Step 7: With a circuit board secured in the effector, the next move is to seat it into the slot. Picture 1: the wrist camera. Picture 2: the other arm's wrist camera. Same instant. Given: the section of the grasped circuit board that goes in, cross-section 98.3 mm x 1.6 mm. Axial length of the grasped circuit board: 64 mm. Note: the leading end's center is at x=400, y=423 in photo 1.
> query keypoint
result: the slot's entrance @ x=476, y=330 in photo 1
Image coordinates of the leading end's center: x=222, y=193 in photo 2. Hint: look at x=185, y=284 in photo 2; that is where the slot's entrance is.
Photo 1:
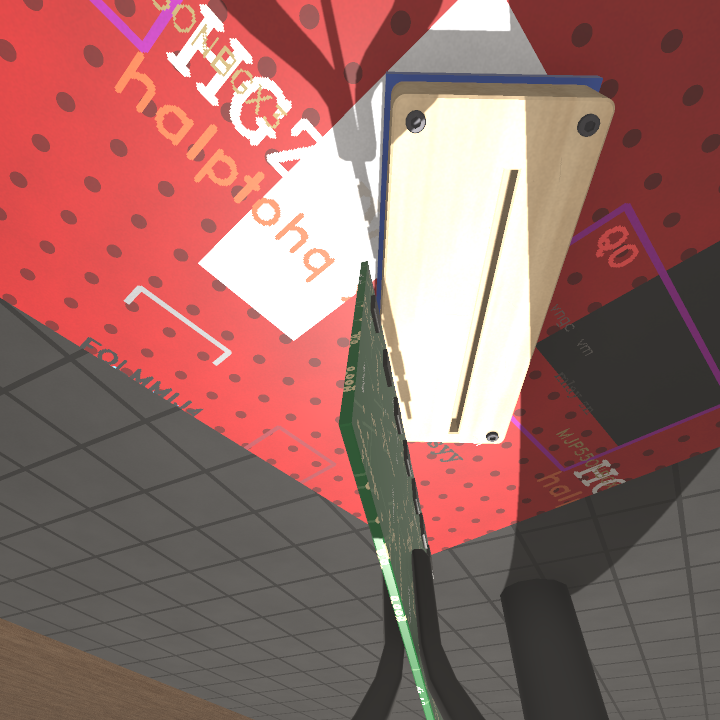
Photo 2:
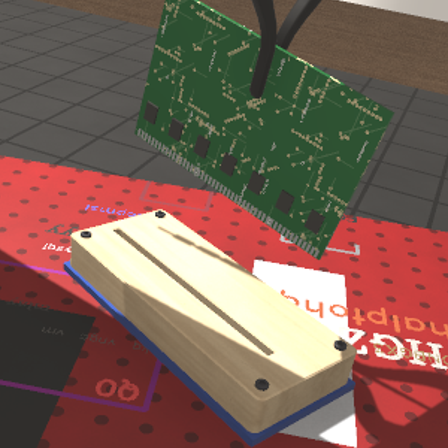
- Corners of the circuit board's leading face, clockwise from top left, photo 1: x=363, y=271, x=370, y=270, x=426, y=533, x=421, y=533
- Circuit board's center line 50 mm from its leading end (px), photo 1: x=408, y=580
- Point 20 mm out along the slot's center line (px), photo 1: x=488, y=372
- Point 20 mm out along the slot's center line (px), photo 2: x=191, y=241
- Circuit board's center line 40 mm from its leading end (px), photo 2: x=252, y=106
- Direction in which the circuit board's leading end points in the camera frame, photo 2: [-0.25, 0.71, 0.65]
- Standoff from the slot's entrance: 29.6 mm
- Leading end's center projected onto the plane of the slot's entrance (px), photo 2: x=212, y=254
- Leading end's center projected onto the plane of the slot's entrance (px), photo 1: x=396, y=357
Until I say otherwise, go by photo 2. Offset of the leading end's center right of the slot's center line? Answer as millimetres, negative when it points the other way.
9.5
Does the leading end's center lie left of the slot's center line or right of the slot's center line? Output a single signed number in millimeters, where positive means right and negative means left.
9.5
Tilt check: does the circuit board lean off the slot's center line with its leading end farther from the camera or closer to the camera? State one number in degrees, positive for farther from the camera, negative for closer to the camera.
7.4
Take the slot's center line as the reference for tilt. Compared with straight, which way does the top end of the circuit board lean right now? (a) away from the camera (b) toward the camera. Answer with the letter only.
b
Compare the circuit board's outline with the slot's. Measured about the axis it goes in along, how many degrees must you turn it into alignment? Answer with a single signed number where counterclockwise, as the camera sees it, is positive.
-13.5 degrees
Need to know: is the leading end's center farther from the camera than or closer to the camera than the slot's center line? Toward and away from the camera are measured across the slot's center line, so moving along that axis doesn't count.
Farther
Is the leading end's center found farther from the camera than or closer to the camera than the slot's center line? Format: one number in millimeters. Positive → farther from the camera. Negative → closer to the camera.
26.0
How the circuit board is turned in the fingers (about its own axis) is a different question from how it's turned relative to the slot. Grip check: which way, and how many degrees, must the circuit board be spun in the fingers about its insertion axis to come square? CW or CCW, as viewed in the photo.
CW 13.2°
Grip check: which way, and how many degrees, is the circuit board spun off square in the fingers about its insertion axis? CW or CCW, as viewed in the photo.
CCW 13.2°
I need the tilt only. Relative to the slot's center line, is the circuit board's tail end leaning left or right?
Right
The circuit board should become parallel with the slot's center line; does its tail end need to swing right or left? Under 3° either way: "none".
Left
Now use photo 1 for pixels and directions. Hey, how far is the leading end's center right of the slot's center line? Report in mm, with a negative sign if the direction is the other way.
-27.0
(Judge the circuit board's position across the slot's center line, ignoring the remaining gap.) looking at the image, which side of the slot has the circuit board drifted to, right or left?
left
